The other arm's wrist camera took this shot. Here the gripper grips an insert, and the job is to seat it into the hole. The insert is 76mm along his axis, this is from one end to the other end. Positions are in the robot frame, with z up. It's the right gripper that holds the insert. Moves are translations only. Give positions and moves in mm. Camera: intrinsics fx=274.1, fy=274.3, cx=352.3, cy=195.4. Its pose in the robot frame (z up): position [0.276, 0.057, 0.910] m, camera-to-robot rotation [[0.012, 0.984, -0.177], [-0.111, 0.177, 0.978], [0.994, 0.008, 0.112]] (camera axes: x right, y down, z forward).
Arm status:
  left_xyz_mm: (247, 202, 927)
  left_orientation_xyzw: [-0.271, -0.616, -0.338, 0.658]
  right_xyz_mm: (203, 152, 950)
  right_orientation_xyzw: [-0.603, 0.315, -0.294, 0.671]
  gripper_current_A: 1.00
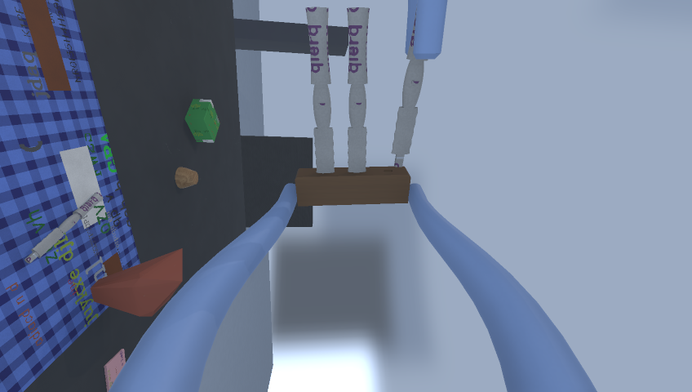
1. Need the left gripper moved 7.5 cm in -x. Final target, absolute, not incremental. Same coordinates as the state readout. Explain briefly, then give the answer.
Now at (247, 202, 927)
Move by (-75, 0, 0)
x: 247 - 75 = 172
y: 202 + 0 = 202
z: 927 + 0 = 927
Final answer: (172, 202, 927)
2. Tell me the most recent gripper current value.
1.00 A
